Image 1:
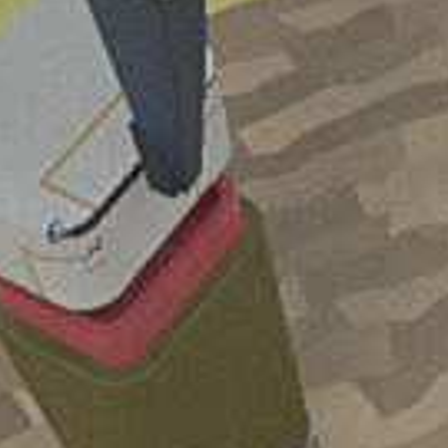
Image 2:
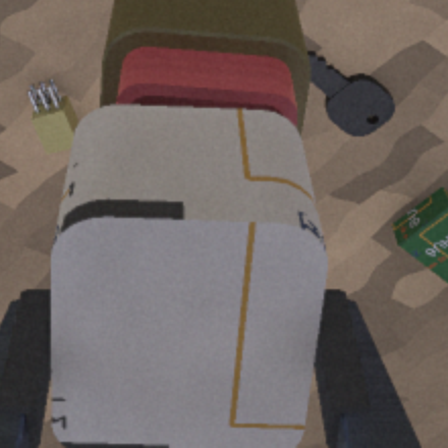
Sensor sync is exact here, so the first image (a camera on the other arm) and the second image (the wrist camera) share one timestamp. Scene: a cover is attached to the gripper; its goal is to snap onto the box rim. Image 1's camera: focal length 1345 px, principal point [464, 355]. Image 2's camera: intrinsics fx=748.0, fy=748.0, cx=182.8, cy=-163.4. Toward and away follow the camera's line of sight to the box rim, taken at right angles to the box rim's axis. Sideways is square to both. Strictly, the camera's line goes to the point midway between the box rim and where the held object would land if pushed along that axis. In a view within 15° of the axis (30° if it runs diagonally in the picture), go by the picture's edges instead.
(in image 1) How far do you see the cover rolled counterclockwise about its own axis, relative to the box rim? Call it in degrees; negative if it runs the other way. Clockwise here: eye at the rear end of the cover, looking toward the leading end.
2

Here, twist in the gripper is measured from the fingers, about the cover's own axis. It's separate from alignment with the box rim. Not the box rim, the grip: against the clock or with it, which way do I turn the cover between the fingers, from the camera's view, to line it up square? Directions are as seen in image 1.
against

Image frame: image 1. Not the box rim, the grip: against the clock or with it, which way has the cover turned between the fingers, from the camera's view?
with

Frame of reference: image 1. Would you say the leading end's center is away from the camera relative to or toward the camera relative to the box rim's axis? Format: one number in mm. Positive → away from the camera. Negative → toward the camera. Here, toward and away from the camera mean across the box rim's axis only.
2.7

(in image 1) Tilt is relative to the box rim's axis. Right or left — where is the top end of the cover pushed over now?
It is pushed over to the right.

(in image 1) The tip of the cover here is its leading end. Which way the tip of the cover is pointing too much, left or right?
It points too much to the left.

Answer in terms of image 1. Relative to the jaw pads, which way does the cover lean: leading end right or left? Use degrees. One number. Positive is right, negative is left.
0

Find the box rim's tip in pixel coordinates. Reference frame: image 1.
[111, 227]

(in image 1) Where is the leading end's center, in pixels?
[88, 187]

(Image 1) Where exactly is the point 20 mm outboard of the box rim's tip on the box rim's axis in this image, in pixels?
[84, 160]

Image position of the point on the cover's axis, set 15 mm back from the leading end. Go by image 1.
[70, 133]

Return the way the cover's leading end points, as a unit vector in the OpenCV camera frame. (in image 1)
[-0.02, 0.51, 0.86]

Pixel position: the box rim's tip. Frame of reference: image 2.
[199, 181]

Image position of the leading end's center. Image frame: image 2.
[182, 219]

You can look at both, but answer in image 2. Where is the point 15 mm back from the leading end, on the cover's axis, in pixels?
[183, 298]

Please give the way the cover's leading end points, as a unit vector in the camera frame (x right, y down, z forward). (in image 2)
[-0.01, -0.32, 0.95]

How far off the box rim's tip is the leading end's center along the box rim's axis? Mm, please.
9.7 mm

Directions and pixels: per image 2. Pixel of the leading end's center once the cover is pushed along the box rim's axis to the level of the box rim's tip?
[183, 176]

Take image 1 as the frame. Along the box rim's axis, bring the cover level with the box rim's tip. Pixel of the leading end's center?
[101, 218]

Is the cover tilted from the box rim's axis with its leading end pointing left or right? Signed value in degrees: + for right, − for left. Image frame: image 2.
-1
